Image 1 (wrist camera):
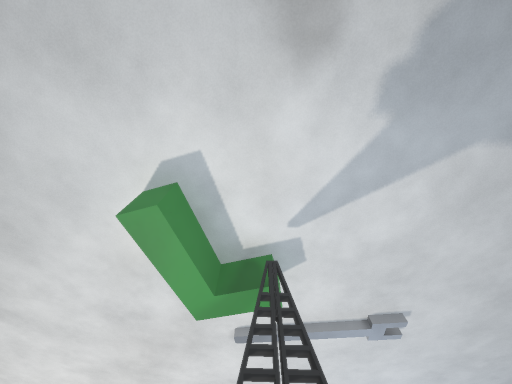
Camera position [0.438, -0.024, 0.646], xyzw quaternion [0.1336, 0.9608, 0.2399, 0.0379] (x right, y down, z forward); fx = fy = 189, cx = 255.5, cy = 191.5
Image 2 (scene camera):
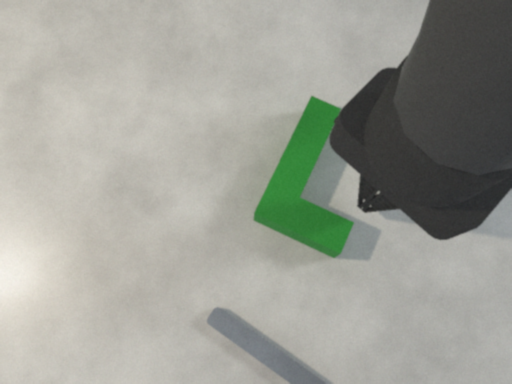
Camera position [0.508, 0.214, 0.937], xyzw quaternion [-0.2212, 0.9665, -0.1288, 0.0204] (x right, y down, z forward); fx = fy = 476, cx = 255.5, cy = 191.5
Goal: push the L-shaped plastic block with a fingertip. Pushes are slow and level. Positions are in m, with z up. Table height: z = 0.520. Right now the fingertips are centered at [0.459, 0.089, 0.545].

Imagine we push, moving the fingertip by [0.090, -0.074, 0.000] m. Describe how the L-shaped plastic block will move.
It slides, and turns counterclockwise by about 25° (seen from above).
